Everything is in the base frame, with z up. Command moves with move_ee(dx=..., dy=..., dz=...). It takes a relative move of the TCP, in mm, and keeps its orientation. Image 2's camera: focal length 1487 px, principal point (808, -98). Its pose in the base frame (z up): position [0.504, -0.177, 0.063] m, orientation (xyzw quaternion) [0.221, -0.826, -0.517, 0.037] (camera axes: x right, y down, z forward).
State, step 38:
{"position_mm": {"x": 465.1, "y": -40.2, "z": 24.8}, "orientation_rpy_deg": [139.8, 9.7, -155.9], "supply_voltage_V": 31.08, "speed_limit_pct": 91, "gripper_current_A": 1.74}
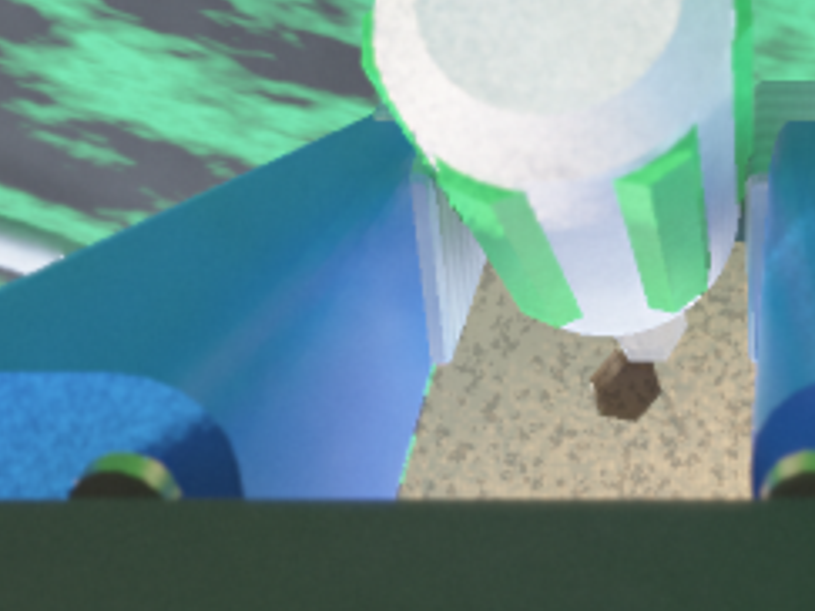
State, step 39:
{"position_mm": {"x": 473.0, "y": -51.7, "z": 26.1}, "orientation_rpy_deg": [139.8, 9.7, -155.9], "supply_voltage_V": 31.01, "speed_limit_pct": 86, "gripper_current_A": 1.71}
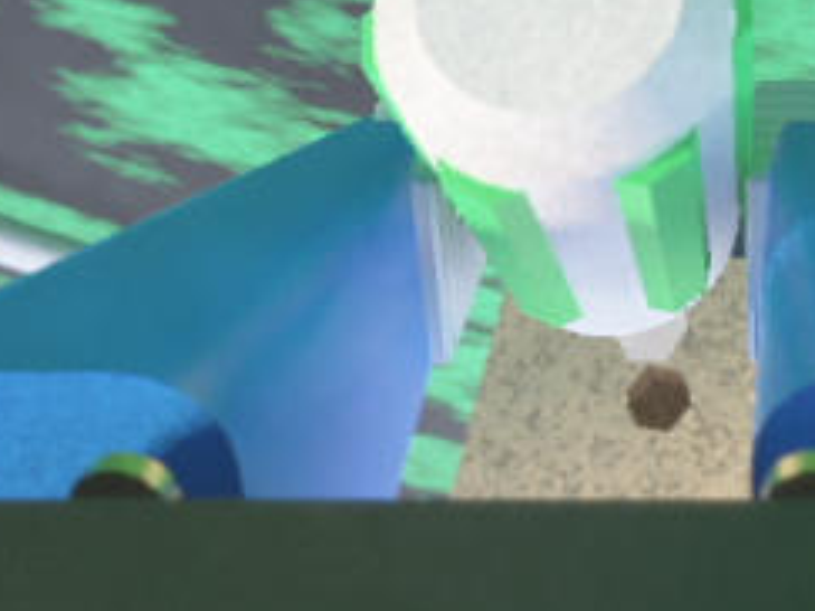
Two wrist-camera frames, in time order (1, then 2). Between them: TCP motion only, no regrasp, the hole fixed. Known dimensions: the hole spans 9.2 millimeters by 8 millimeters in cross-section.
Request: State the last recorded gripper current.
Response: 1.71 A
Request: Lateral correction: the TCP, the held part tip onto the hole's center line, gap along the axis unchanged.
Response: move_ee(dx=0.1, dy=0.1, dz=4.0)
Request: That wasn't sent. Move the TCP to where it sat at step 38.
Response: move_ee(dx=-7.9, dy=11.5, dz=-1.3)
